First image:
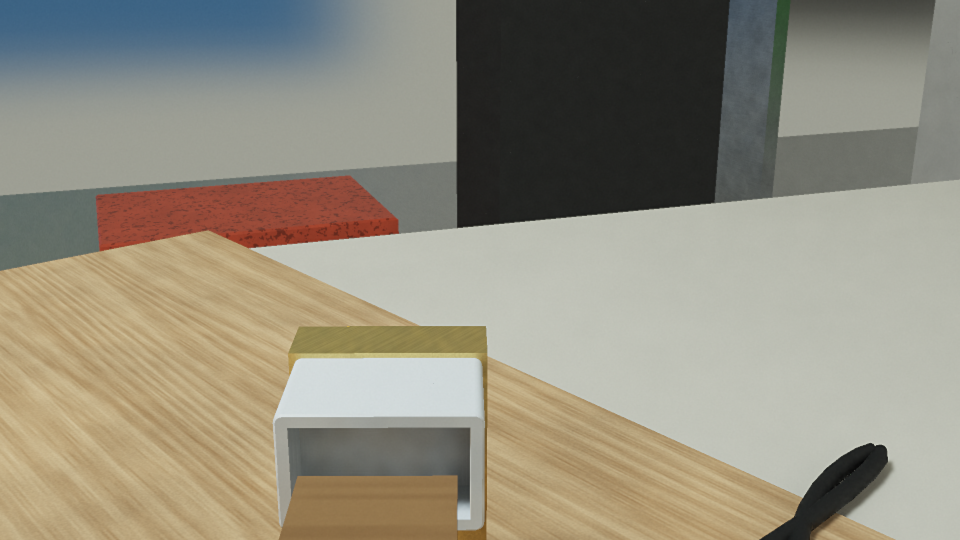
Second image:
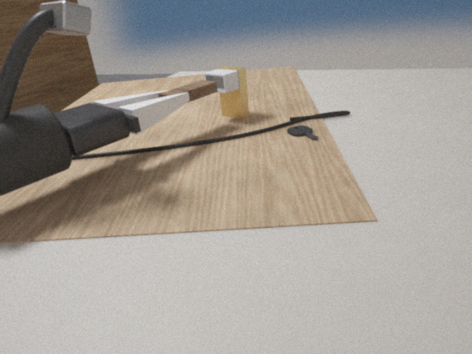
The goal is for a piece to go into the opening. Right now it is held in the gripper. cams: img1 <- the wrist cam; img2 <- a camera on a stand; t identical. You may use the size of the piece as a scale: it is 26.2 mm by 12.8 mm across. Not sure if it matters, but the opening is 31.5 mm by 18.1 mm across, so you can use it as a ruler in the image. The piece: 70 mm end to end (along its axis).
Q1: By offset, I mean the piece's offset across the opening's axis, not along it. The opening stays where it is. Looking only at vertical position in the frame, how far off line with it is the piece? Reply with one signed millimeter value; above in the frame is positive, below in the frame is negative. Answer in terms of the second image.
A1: -1.1 mm
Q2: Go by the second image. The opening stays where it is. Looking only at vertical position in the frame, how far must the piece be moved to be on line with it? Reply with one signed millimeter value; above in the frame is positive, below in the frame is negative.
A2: +1.1 mm
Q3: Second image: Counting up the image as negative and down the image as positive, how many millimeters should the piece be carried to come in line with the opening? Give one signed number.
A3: -1.1 mm
